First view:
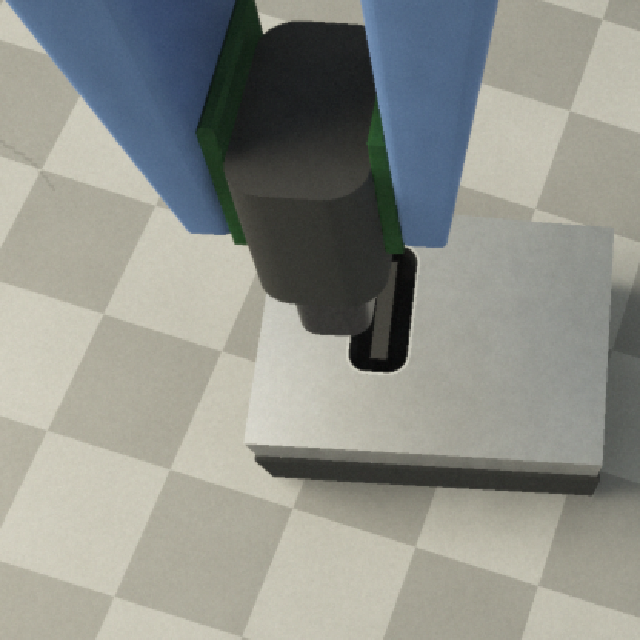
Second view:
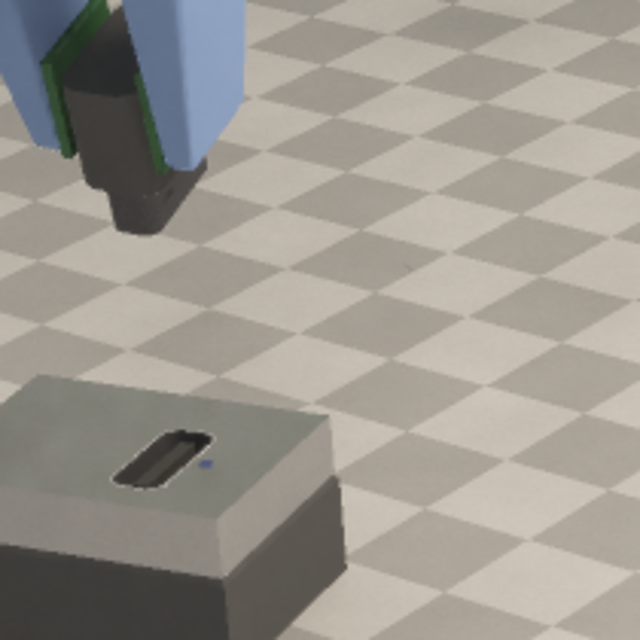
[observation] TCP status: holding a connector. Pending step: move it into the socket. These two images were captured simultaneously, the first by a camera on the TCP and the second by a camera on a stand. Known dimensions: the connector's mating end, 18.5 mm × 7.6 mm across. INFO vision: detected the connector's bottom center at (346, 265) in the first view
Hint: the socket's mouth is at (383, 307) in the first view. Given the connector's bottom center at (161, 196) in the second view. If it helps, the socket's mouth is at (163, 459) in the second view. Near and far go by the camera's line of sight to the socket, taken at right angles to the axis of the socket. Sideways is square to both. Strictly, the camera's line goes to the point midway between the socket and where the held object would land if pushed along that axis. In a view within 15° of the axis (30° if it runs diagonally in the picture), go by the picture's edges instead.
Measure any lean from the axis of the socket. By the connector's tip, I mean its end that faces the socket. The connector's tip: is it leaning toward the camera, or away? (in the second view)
away
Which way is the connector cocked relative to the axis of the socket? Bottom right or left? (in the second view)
Right
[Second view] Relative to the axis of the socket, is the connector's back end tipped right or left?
Left
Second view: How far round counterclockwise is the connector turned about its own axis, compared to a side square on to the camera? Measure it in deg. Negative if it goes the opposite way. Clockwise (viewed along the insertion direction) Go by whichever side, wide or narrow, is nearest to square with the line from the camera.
-34
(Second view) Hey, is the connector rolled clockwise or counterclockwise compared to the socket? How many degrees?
0 degrees
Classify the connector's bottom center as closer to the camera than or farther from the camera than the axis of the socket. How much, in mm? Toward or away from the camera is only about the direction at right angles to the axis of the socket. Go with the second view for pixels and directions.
Farther, 6 mm
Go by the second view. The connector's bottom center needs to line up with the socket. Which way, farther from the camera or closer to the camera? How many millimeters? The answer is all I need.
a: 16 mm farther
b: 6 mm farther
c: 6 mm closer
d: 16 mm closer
c
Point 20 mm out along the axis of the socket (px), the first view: (368, 259)
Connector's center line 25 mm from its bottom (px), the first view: (312, 111)
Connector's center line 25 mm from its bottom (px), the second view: (129, 53)
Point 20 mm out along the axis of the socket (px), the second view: (151, 332)
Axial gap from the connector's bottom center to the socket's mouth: 38 mm
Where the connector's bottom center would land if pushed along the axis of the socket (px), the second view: (184, 438)
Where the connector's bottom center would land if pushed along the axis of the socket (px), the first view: (380, 355)
